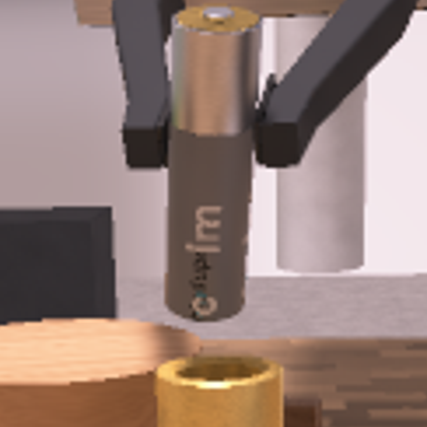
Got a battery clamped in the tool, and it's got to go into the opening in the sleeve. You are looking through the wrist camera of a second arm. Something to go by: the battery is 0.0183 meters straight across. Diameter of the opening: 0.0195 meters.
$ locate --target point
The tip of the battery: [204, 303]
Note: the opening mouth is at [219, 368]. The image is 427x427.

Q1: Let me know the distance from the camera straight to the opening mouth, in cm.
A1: 27.7 cm
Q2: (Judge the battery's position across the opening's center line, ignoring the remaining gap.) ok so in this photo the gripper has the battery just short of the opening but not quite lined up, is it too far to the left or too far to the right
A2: too far to the left
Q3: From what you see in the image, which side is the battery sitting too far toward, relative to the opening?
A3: The left
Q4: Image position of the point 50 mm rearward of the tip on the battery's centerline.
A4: [214, 90]
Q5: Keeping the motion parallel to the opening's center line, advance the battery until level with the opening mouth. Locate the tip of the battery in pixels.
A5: [205, 354]
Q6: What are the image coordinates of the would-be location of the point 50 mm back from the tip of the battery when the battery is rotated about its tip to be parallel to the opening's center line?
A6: [198, 77]
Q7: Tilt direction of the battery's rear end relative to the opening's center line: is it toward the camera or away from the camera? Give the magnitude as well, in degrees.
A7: toward, 18°
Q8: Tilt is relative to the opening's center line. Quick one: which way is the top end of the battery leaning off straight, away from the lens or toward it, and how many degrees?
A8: Toward the lens, 18°
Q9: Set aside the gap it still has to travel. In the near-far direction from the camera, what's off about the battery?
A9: It's too far from the camera.
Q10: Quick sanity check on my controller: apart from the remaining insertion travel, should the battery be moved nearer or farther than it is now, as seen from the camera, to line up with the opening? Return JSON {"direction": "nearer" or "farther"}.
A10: {"direction": "nearer"}
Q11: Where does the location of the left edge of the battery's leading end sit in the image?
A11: [164, 302]
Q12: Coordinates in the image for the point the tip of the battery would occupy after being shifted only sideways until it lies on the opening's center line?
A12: [218, 315]
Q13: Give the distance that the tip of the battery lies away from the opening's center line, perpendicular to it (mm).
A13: 15 mm
